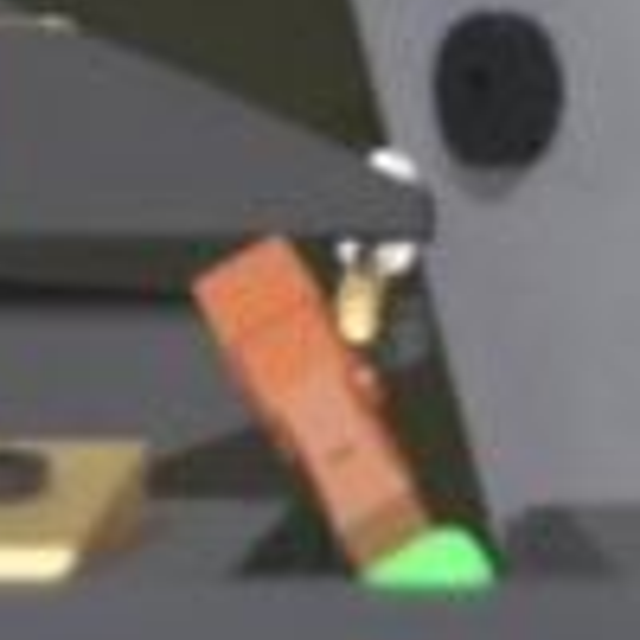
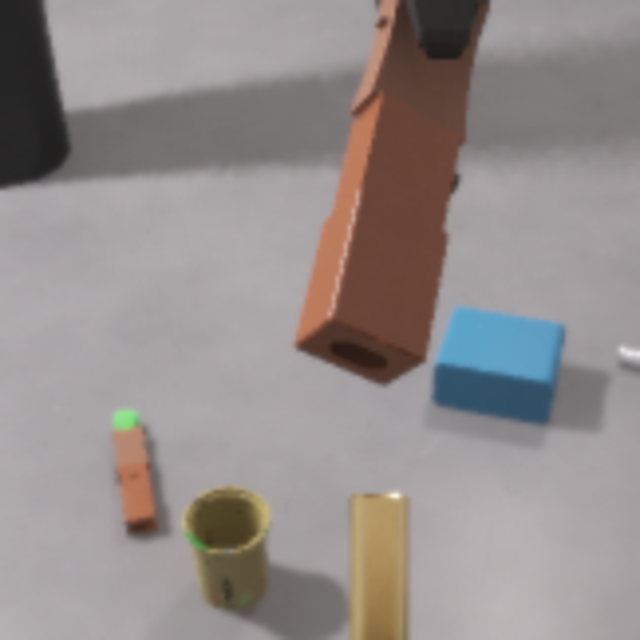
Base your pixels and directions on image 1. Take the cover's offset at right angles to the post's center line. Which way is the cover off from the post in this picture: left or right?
left

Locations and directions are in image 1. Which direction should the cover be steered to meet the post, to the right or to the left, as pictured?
It should be steered to the right.

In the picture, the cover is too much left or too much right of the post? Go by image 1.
Too much left

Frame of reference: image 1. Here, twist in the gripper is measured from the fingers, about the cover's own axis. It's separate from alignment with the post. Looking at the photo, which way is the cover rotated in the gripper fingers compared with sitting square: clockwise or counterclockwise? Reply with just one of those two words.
counterclockwise

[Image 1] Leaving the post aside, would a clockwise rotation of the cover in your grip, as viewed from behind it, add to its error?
No

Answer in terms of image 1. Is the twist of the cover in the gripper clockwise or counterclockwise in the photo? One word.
counterclockwise

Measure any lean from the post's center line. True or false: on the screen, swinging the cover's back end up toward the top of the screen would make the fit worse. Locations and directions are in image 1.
False

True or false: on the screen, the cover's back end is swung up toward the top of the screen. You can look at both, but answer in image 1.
False

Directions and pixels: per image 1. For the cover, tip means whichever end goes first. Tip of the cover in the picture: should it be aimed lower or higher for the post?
lower

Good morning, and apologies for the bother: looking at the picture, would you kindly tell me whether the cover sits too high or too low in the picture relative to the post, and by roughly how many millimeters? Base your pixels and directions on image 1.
Too high, by 2.2 mm

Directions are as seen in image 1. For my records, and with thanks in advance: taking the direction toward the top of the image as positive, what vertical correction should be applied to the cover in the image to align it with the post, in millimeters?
-2.2 mm

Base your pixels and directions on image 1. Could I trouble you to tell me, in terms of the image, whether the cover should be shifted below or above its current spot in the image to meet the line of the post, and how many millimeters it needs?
Below, 2.2 mm

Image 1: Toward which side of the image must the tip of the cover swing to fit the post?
Right

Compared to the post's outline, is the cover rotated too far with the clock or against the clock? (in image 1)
against
